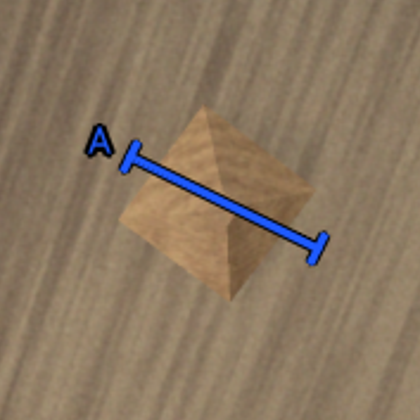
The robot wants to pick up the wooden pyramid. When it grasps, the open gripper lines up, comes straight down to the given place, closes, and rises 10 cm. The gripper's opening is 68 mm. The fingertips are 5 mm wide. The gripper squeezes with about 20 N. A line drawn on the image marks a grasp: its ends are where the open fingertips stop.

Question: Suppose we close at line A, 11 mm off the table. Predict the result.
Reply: It slips out of the fingers as they lift.
